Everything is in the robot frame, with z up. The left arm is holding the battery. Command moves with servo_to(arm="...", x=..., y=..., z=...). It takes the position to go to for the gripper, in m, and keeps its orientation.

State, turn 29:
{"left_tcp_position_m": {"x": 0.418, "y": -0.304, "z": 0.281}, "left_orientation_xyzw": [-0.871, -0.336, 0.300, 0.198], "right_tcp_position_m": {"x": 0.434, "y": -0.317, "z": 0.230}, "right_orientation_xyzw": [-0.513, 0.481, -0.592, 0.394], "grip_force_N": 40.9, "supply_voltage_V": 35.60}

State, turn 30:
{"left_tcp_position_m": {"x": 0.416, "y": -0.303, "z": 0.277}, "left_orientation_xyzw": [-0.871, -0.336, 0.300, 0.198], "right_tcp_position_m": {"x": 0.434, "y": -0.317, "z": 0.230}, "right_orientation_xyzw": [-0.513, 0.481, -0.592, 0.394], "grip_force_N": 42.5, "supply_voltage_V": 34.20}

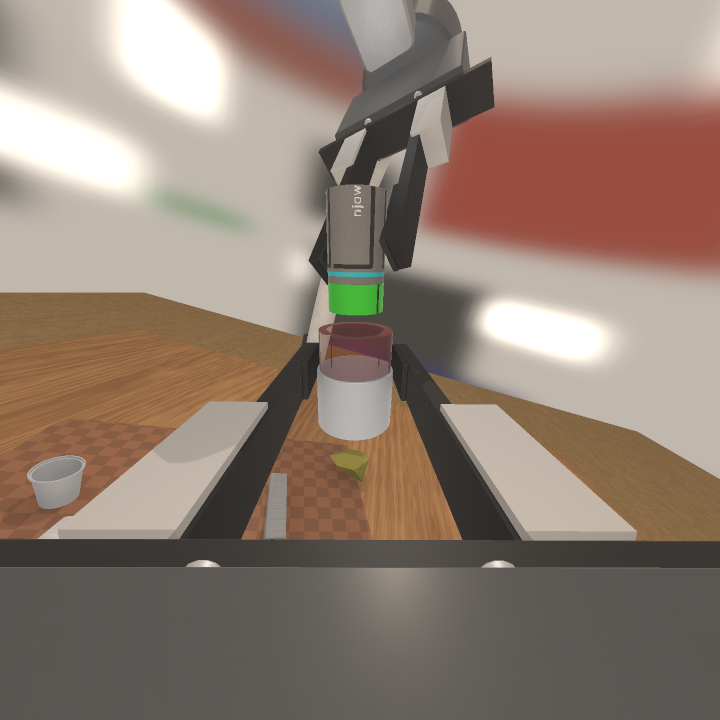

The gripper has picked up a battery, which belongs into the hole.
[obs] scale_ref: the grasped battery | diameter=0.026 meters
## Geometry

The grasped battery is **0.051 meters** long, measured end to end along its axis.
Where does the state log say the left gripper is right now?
{"x": 0.416, "y": -0.303, "z": 0.277}
